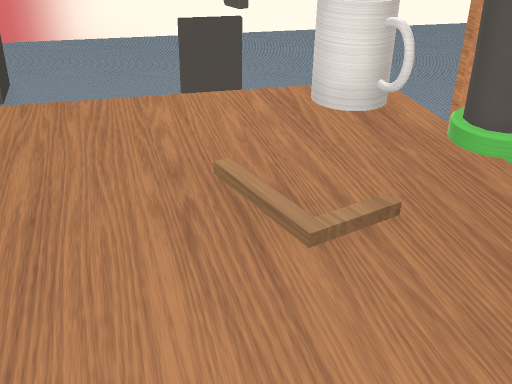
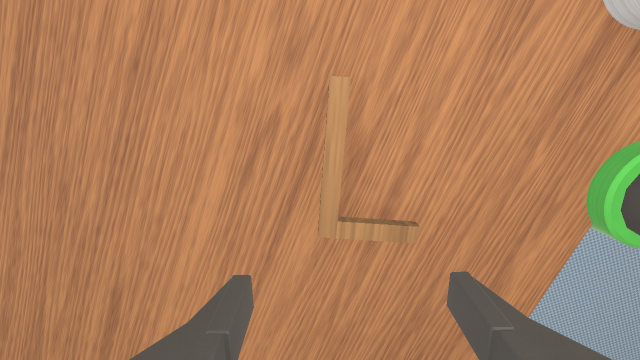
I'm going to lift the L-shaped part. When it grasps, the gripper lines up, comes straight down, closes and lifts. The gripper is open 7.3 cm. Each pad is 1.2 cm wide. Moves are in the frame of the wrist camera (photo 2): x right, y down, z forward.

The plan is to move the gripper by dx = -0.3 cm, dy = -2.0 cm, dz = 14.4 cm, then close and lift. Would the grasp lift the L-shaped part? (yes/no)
yes

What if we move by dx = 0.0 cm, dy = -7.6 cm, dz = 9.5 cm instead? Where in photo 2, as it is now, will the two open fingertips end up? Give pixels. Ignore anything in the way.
(282, 130) and (390, 128)
